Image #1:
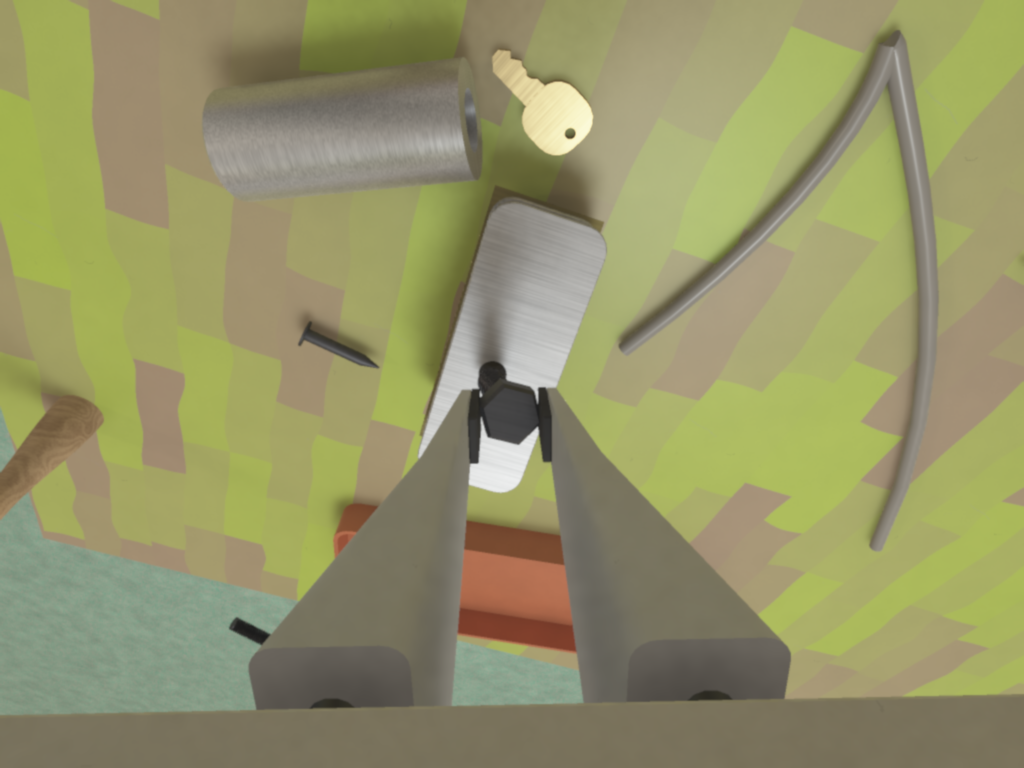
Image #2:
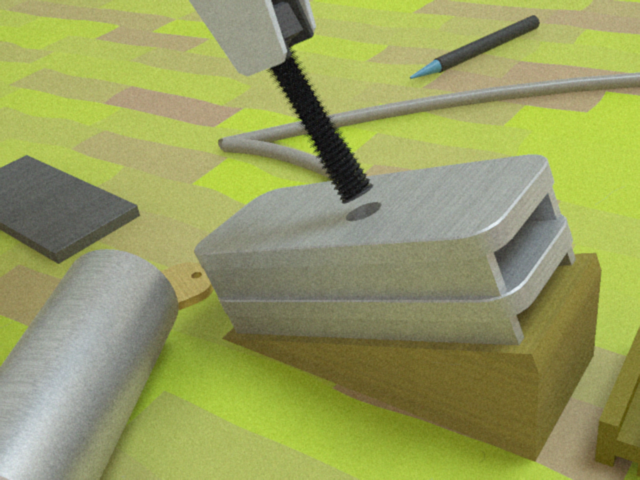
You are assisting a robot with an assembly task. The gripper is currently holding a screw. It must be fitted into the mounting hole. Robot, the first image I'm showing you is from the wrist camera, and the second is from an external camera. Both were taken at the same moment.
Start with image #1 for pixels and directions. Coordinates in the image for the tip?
(490, 381)
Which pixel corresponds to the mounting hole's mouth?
(492, 374)
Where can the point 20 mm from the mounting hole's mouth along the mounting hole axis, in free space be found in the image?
(491, 395)
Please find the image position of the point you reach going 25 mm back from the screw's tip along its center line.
(499, 395)
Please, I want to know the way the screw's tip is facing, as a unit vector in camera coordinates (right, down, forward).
[-0.13, -0.17, 0.98]
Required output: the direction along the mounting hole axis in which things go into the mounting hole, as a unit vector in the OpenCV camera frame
[0.00, -0.36, 0.93]
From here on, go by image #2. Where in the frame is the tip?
(358, 195)
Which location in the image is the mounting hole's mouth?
(363, 211)
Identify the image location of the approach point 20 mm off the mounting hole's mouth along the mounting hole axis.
(335, 145)
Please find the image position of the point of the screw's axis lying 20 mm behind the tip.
(320, 129)
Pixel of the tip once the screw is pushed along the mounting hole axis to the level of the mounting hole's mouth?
(365, 211)
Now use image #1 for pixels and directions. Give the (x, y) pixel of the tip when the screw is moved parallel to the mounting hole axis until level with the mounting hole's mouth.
(491, 376)
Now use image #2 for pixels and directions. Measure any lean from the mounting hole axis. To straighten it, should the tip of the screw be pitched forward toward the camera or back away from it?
The tip should be pitched back away from the camera.
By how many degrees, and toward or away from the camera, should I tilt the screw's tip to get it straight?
11 degrees, away from the camera.
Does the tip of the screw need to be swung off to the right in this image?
No.
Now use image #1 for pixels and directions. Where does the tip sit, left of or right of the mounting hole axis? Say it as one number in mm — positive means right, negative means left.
-0.5
